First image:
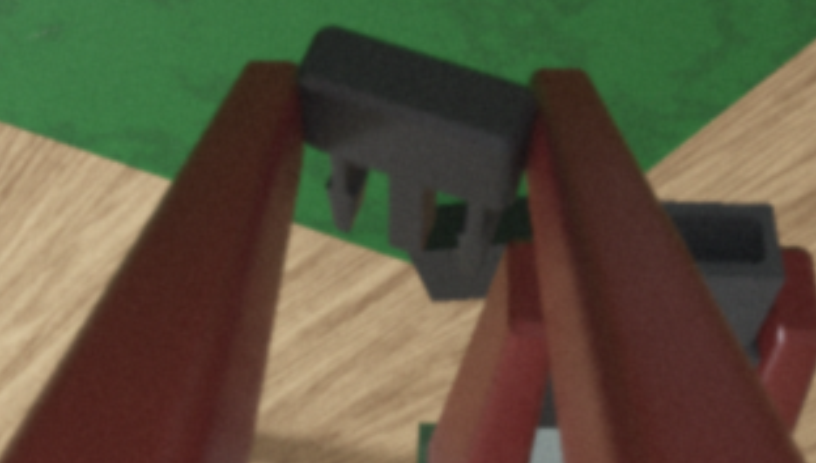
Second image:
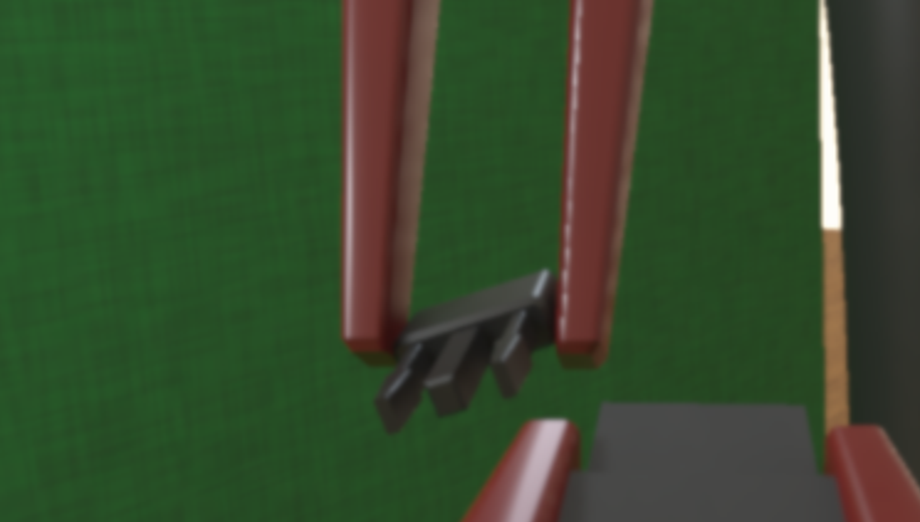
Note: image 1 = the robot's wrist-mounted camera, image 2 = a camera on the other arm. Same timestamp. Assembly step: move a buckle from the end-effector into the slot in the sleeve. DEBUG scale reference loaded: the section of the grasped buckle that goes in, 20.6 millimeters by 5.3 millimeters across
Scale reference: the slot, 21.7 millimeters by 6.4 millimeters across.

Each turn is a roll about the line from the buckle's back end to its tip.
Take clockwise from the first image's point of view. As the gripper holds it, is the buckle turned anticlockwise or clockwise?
clockwise
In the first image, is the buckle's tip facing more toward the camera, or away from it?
away
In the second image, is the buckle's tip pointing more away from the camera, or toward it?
toward
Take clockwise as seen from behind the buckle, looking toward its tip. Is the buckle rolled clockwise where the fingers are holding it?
yes
